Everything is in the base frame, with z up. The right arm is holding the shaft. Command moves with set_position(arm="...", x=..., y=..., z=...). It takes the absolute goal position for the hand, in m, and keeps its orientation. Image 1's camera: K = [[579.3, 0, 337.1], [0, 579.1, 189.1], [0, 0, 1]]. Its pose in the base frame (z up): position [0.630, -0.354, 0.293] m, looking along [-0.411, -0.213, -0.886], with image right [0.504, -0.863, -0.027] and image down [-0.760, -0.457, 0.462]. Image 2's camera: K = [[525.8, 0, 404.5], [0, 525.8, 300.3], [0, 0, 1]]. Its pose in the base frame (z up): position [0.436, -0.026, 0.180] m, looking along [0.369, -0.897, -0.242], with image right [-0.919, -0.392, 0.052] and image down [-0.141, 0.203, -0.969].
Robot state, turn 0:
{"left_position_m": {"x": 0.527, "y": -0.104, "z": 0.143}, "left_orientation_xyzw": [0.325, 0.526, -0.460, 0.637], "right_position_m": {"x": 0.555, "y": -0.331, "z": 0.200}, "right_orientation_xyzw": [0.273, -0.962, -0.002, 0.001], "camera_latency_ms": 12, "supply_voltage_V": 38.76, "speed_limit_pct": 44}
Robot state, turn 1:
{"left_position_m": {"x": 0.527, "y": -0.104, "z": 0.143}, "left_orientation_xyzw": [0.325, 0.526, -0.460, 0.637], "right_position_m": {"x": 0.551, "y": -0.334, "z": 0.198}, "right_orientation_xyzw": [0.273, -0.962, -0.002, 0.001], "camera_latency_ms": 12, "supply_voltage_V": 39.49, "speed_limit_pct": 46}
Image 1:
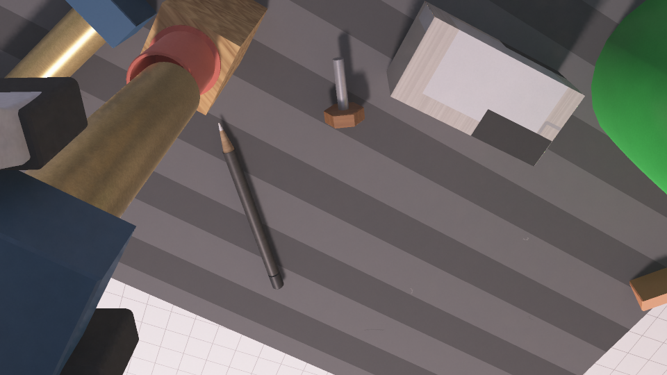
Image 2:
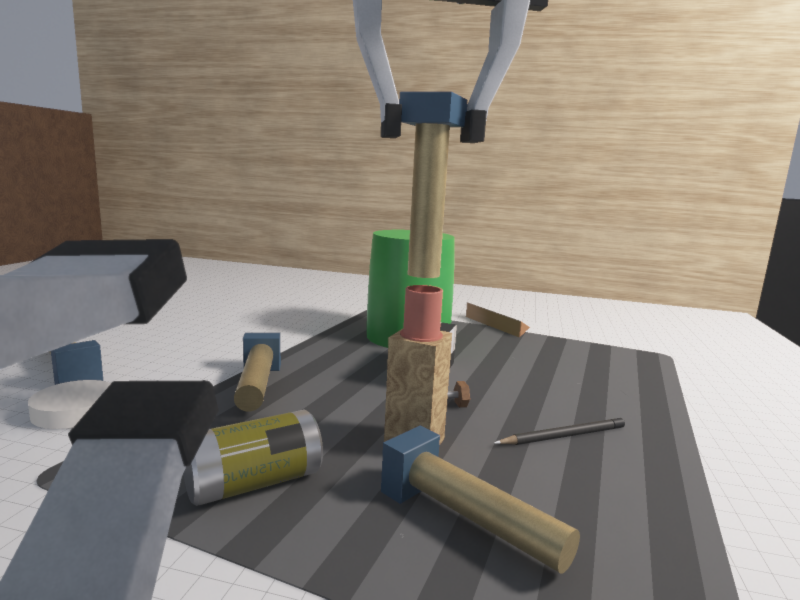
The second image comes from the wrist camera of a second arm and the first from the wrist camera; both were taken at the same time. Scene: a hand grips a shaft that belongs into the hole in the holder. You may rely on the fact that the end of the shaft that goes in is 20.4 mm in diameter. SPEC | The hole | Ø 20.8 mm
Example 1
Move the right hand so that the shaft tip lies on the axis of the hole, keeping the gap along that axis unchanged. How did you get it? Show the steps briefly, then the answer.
Now at {"x": 0.551, "y": -0.334, "z": 0.198}
Move by {"x": -0.002, "y": 0.004, "z": 0.000}
x: 0.551 - 0.002 = 0.549
y: -0.334 + 0.004 = -0.330
z: 0.198 + 0.000 = 0.198
Answer: set_position(arm="right", x=0.549, y=-0.330, z=0.198)
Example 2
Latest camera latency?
12 ms
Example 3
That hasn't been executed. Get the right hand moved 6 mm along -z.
set_position(arm="right", x=0.551, y=-0.334, z=0.192)
